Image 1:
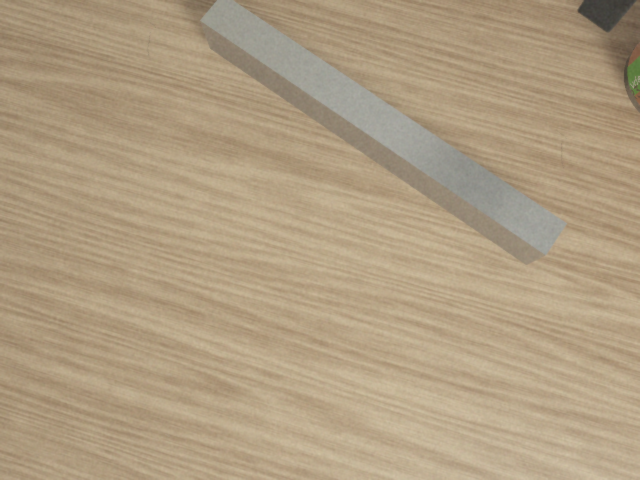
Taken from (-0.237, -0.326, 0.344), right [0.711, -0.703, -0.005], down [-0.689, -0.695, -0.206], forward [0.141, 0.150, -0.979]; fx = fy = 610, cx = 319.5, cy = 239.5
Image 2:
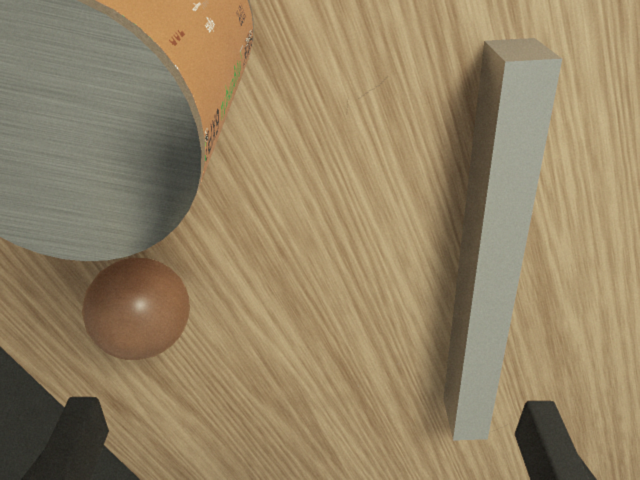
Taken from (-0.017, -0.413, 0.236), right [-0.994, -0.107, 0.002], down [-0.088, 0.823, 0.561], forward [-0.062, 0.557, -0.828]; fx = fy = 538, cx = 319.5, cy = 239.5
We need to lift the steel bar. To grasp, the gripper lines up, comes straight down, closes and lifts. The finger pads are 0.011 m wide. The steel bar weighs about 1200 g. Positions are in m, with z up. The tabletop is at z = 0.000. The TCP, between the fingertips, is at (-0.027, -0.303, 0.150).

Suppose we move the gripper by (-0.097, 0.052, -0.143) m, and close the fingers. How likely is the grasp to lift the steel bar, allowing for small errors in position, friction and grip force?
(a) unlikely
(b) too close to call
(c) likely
c

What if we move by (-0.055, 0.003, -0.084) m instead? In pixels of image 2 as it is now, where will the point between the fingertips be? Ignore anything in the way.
(454, 250)

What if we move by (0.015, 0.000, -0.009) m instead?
(256, 384)
